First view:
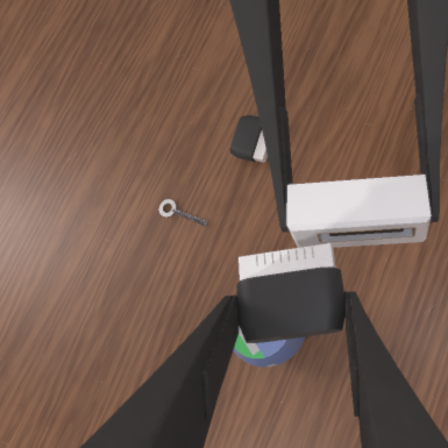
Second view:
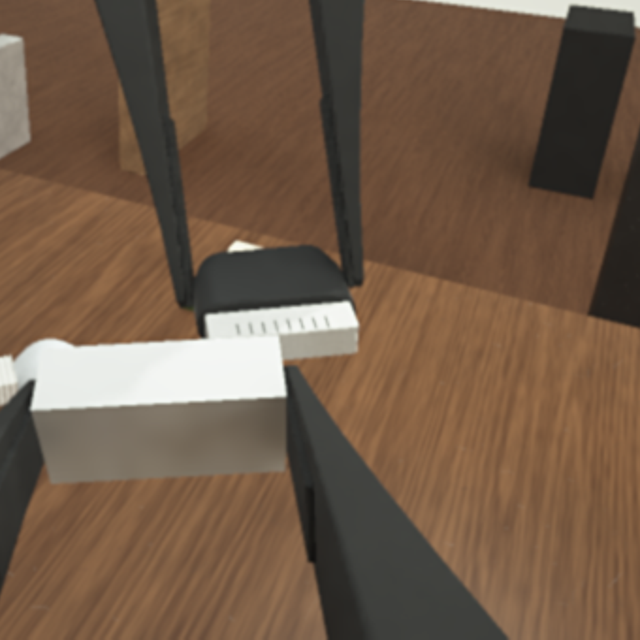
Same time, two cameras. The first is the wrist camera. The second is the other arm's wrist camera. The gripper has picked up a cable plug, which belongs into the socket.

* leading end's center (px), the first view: (286, 252)
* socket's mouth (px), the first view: (366, 235)
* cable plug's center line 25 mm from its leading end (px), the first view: (293, 330)
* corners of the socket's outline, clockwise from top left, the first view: (318, 234), (414, 227), (413, 236), (321, 242)
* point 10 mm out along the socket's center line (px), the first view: (368, 264)
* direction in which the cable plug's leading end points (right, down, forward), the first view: [-0.11, -0.90, 0.42]
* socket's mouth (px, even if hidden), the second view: (153, 372)
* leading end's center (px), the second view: (284, 347)
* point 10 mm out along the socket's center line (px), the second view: (154, 336)
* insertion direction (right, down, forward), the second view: [0.03, 0.58, -0.82]
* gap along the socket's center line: 4 mm
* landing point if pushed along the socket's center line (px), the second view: (286, 363)
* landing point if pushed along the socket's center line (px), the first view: (286, 239)
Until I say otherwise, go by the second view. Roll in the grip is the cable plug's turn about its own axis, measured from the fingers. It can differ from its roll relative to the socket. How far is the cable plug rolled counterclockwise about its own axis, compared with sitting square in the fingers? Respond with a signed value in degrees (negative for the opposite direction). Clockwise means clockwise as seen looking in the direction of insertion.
7
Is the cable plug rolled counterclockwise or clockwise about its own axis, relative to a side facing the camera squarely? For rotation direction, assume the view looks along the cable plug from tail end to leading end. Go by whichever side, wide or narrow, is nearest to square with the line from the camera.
counterclockwise
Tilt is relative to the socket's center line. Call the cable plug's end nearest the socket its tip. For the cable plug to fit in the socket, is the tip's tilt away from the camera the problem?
No
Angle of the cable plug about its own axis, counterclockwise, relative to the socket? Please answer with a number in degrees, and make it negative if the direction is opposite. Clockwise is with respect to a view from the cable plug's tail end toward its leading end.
2
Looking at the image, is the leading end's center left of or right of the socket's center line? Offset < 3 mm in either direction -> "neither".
right
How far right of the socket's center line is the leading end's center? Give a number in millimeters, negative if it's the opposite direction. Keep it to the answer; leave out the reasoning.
27
